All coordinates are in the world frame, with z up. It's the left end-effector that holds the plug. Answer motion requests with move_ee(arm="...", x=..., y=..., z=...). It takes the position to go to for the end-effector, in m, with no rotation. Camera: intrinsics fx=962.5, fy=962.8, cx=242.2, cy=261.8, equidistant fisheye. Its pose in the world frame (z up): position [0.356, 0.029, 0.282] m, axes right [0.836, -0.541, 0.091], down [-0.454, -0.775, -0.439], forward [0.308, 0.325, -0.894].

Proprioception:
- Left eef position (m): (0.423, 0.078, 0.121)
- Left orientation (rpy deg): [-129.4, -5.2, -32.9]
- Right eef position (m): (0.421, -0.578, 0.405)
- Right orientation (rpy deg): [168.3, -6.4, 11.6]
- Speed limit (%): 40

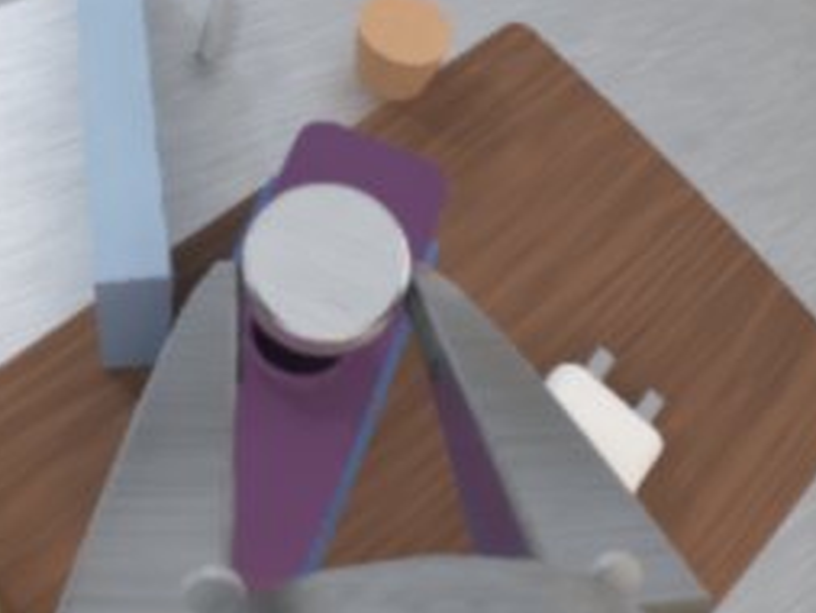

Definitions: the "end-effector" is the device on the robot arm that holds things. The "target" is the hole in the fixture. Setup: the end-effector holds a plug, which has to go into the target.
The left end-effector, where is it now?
(0.423, 0.078, 0.121)
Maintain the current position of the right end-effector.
move_ee(arm="right", x=0.421, y=-0.578, z=0.405)
